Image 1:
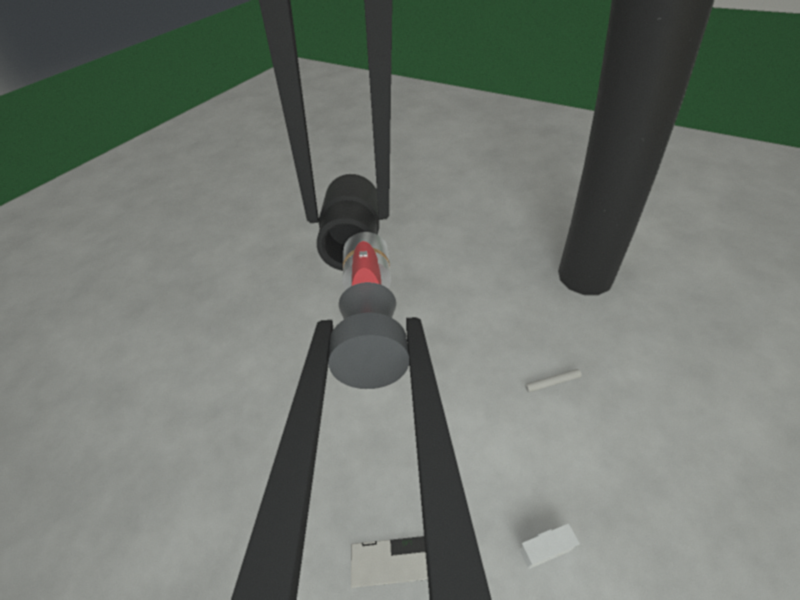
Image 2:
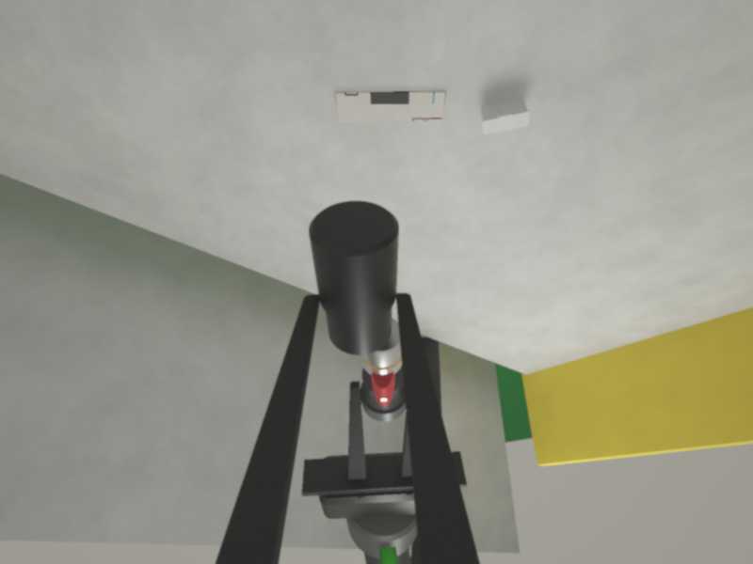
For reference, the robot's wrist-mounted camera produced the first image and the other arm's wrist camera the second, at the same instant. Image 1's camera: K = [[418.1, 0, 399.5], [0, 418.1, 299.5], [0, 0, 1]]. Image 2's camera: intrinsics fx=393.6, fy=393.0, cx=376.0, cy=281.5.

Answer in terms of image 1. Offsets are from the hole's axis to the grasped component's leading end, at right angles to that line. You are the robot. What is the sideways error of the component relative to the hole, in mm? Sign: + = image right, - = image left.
+8.7 mm
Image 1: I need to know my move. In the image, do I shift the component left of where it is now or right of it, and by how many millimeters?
Left of it, 8.7 mm
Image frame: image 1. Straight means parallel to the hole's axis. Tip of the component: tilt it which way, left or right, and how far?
3° to the right
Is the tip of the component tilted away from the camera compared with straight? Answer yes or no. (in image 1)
no
